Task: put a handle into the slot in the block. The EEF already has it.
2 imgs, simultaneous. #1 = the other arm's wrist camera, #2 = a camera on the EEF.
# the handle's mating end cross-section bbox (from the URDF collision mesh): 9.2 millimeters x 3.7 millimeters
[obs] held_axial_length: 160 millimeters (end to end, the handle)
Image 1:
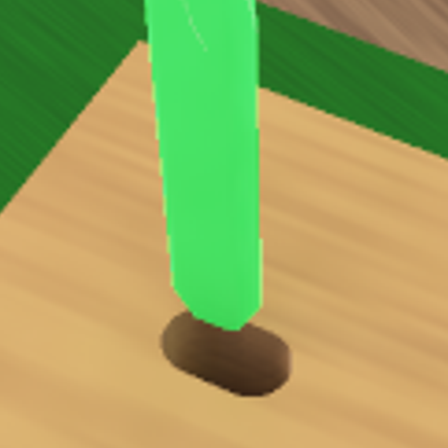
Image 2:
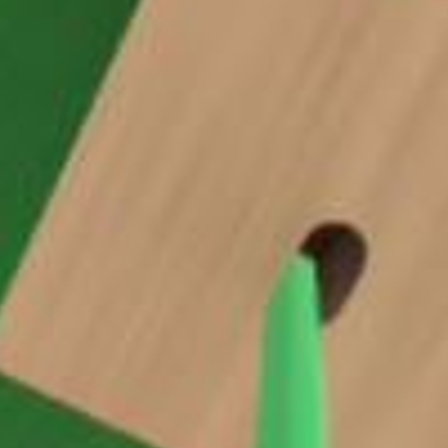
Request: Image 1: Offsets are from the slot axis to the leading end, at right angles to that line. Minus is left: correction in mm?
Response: 1 mm
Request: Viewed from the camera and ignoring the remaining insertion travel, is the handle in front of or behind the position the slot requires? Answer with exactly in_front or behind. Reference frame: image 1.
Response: behind
